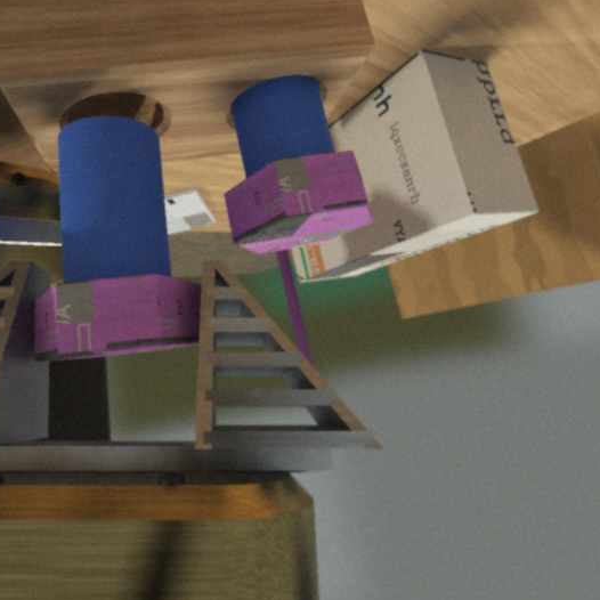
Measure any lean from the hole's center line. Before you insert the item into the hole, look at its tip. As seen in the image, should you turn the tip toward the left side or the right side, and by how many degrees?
The left side, 4.6 degrees

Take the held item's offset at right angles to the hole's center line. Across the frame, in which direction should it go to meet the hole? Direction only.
right

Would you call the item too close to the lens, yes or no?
Yes
